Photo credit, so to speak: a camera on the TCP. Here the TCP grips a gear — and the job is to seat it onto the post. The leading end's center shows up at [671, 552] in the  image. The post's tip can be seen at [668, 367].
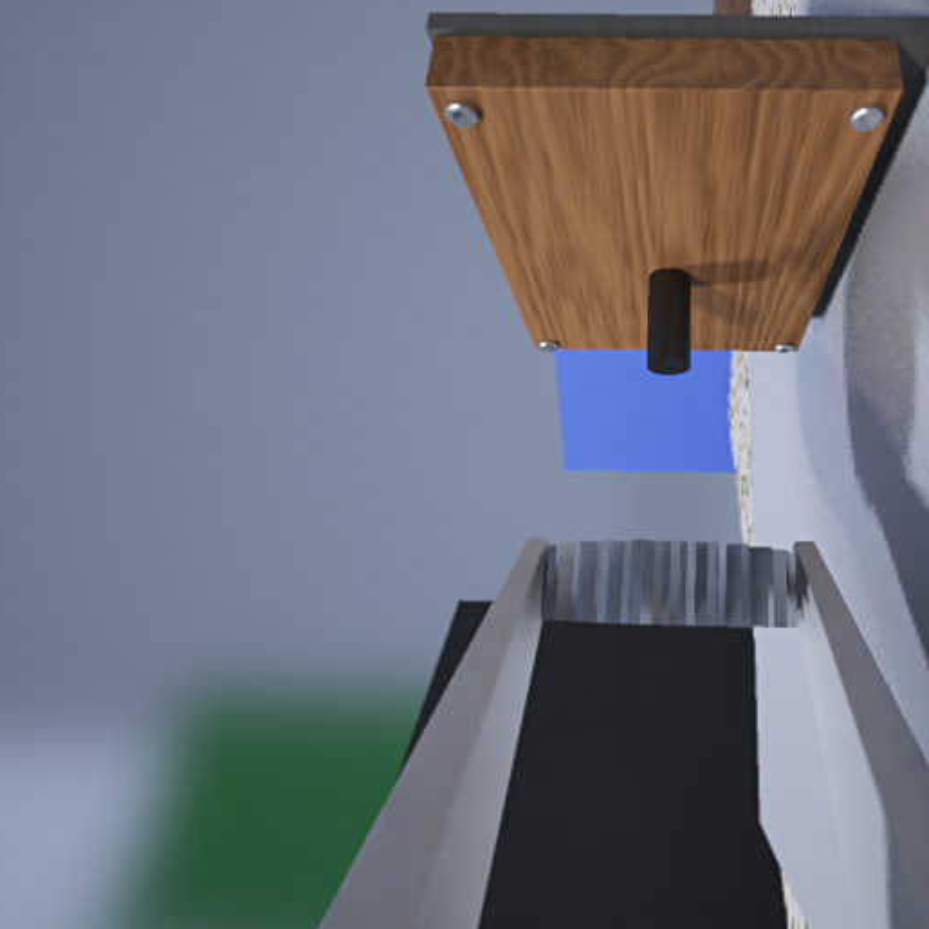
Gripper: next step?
Swing the gear's tail end 4 degrees toward the camera, pivoting on its leading end. Move the gear 0.0012 m left and 0.0029 m toward the camera. Then push it straight on.
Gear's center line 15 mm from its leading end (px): [669, 618]

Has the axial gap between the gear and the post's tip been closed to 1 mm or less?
No
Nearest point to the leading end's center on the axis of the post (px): [666, 550]
